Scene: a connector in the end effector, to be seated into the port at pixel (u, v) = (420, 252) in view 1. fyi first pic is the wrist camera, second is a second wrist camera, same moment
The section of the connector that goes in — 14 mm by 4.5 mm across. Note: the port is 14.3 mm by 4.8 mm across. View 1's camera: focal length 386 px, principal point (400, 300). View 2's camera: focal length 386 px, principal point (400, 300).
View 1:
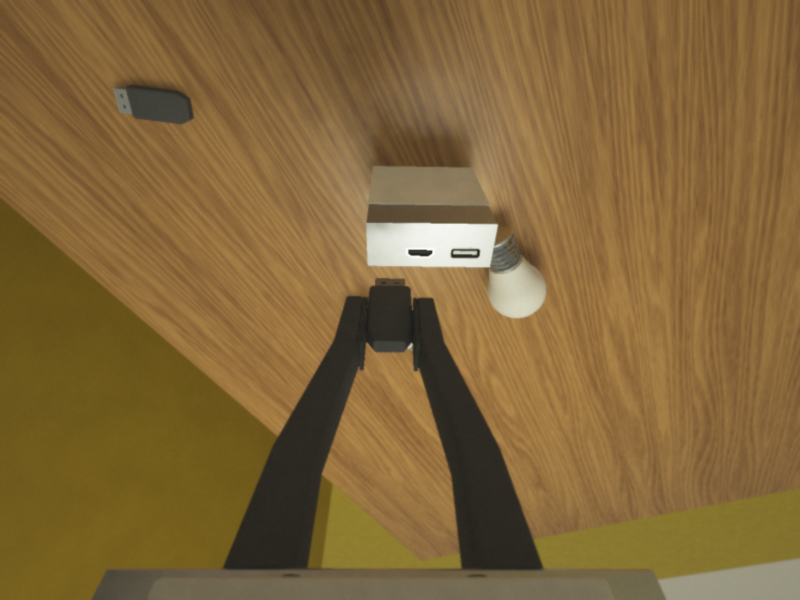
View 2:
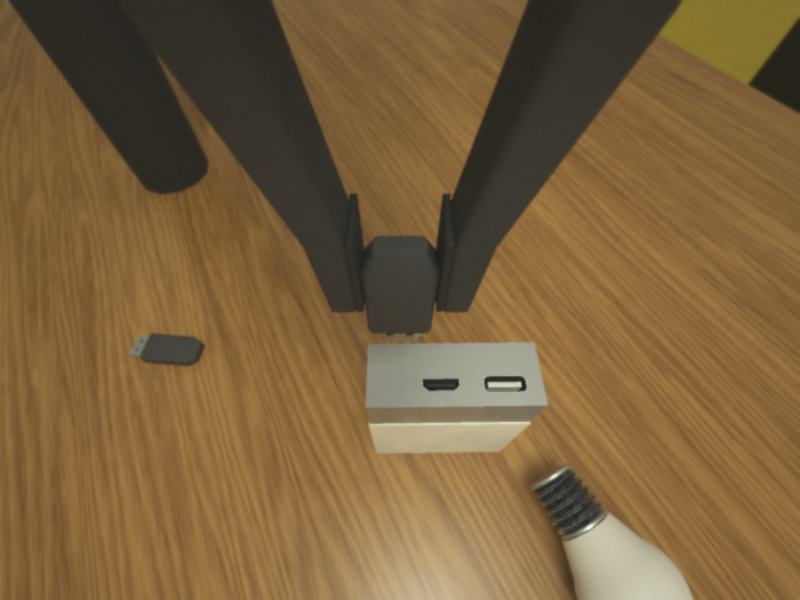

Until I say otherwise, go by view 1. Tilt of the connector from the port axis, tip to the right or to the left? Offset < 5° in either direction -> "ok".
ok
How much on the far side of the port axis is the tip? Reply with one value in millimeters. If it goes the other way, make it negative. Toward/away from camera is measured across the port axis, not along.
-6
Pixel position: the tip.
(390, 281)
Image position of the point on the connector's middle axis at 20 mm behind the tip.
(389, 308)
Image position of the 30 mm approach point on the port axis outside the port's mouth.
(423, 283)
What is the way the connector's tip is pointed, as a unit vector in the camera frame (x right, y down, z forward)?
[-0.01, -0.61, 0.79]
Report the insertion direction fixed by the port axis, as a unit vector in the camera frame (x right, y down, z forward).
[-0.01, -0.61, 0.80]
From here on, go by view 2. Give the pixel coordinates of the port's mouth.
(441, 384)
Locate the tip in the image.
(399, 334)
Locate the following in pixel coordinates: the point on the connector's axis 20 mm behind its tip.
(399, 301)
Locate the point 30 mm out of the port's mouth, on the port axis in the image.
(449, 353)
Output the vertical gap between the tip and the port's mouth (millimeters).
35
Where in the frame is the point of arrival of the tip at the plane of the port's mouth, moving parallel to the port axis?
(399, 374)
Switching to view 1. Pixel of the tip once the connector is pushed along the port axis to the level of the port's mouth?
(390, 245)
